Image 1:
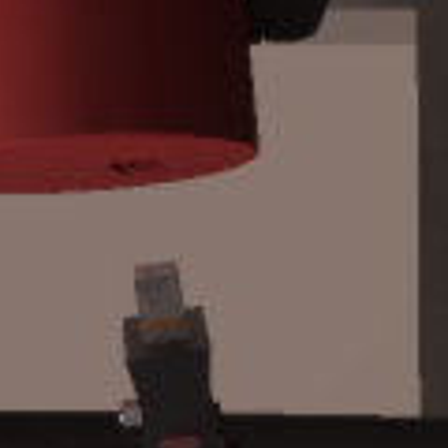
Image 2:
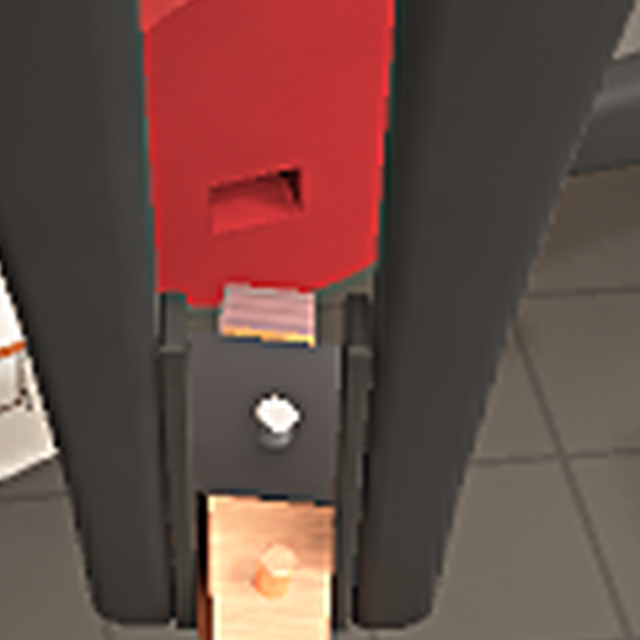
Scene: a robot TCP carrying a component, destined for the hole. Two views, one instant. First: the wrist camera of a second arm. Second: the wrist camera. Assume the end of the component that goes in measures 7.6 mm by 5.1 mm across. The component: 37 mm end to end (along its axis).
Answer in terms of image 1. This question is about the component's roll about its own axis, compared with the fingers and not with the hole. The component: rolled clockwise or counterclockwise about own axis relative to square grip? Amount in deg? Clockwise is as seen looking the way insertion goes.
Clockwise, 8 degrees

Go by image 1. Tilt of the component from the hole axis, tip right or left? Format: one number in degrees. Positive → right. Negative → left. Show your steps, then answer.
Tip at (155, 270)
10 mm back along its center line: (169, 355)
If it were straight, that would be at (162, 360)
The difference has a component of 6.8 px right
At about 8.9 px/mm, that's 6.8 / 8.9 = 0.8 mm
Its tail end leans asin(0.8 / 10) = 5° that way, so its tip points left
Final answer: -5

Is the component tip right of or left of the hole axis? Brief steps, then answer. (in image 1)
Tip at (155, 270), hole at (138, 166)
Gap along the axis ≈ 11.5 mm
Pushed straight in, it lands at (147, 169)
Its miss has a component of 8.7 px right
Scale that way ≈ 8.79 px/mm
Offset = 8.7 / 8.79 = 1.0 mm
Final answer: Right

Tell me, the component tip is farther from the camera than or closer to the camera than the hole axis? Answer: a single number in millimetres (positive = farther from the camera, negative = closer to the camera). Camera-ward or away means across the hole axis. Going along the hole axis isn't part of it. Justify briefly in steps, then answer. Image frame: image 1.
Image 1: tip at (155, 270), hole at (138, 166)
Image 2: tip at (266, 307), hole at (257, 200)
Let g be the gap along the axis, d the offset away from image 1's camera, and s the offset to the right in image 1
s ≈ 1.0 mm
In image 1 it looks 11.8 mm out along the axis: 0.99 g + 0.15 d = 11.8
In image 2 it looks -2.9 mm across the axis (right is positive): -0.9 d - 0.43 s = -2.9
Solving: g = 11.5 mm, d = 2.7 mm
Final answer: 2.7

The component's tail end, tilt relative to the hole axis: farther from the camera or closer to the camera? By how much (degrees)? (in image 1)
Farther, 18 degrees

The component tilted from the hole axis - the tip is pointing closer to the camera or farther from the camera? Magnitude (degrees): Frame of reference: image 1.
Closer, 18 degrees
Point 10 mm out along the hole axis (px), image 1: (145, 255)
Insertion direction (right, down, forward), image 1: [-0.07, -0.97, 0.22]
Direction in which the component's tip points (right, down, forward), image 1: [-0.16, -0.98, -0.08]
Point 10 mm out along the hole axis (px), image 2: (292, 282)
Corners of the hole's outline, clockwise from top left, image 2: (211, 187), (302, 166), (301, 214), (212, 234)
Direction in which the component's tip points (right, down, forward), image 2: [-0.01, -0.87, 0.49]
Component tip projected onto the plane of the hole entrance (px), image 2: (226, 212)
